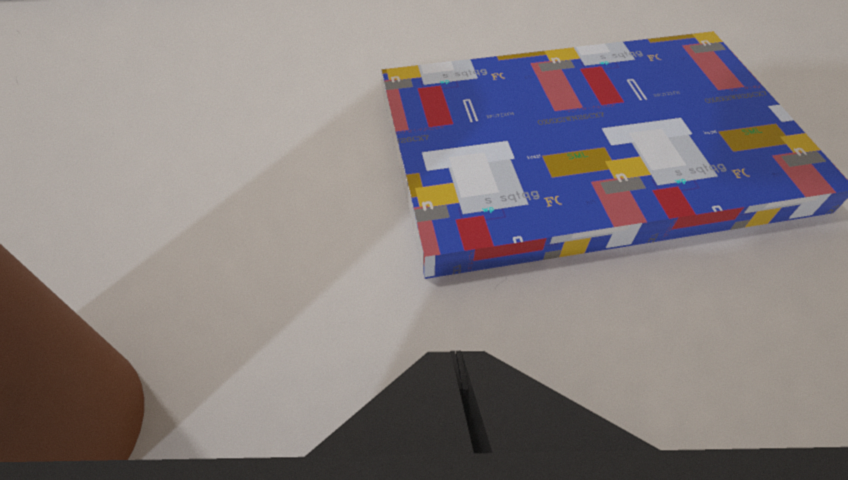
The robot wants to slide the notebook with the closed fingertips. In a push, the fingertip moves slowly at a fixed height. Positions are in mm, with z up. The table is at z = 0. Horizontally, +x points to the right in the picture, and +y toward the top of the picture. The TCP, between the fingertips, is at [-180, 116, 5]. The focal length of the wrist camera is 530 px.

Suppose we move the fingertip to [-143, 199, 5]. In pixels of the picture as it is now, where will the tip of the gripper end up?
[548, 155]

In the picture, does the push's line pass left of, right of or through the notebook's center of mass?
Left of it

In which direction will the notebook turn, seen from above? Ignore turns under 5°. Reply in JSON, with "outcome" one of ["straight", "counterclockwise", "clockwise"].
{"outcome": "clockwise"}

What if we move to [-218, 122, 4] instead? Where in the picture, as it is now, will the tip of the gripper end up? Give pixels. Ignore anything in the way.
[321, 346]

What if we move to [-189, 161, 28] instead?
[422, 189]

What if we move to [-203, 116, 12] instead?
[369, 357]
